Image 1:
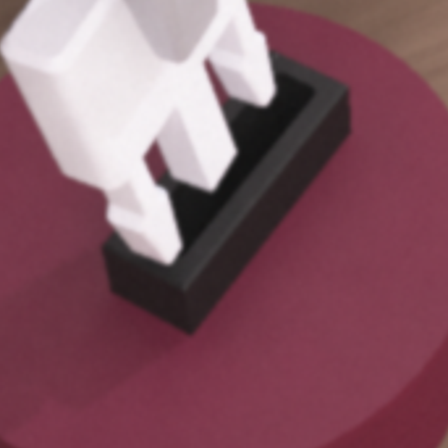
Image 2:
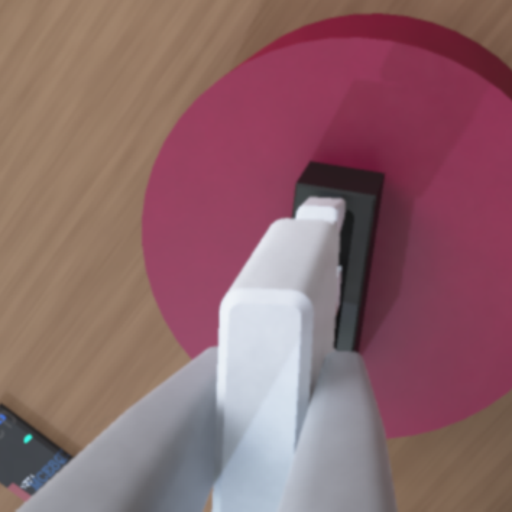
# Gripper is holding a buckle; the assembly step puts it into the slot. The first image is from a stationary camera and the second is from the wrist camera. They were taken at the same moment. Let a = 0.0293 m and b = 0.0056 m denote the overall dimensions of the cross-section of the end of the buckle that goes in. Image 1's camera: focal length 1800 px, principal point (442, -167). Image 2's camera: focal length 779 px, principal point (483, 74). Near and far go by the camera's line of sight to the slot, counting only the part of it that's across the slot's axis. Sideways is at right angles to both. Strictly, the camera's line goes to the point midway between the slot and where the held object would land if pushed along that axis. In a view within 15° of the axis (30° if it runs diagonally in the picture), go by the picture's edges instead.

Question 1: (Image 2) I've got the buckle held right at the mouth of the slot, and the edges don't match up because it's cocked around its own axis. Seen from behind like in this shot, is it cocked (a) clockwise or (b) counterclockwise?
b
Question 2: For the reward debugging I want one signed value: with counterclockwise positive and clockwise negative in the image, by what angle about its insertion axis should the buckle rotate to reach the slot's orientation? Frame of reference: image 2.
-5°
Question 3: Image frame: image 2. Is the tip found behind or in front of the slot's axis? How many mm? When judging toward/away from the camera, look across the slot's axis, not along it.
4 mm in front
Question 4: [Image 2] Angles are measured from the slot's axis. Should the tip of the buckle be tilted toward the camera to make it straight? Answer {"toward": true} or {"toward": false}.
{"toward": true}
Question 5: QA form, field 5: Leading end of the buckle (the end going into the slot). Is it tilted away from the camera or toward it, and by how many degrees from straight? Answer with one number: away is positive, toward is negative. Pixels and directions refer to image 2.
9°
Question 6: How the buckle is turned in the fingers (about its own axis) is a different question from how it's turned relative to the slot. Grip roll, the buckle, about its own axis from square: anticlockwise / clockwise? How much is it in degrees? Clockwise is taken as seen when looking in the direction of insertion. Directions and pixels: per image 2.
0°
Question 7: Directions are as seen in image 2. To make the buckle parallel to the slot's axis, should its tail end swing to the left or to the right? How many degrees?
1° left
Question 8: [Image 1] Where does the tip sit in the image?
(205, 166)
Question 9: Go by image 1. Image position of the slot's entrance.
(230, 160)
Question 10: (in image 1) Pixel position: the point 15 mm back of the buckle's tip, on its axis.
(177, 97)
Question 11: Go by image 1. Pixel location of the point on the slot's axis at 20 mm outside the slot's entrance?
(216, 55)
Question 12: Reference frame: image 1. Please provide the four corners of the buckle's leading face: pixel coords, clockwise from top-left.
(237, 75), (275, 88), (169, 264), (130, 249)
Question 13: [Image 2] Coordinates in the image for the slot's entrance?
(321, 296)
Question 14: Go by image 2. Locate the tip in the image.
(321, 283)
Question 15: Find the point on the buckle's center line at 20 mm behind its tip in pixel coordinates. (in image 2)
(300, 343)
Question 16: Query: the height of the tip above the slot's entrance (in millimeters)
4
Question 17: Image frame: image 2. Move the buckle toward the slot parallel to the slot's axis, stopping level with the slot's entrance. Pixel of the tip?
(326, 271)
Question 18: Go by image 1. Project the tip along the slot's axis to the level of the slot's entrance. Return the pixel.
(207, 184)
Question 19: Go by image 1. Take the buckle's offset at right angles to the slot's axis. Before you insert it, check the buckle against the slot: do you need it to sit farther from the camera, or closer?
Farther
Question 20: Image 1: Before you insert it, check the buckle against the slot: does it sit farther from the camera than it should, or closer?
Closer
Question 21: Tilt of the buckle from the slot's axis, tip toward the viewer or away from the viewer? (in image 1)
away
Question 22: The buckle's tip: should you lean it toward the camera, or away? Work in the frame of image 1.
toward
